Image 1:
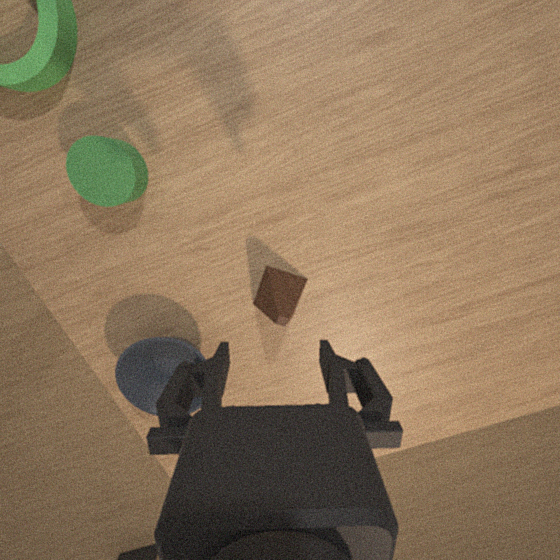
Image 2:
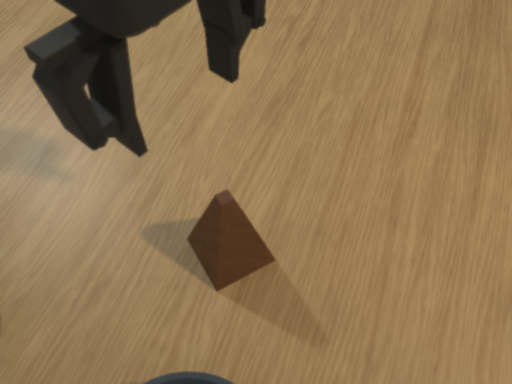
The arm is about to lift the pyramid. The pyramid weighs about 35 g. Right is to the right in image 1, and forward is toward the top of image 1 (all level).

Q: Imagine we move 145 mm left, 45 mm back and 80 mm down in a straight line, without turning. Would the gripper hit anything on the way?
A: No.
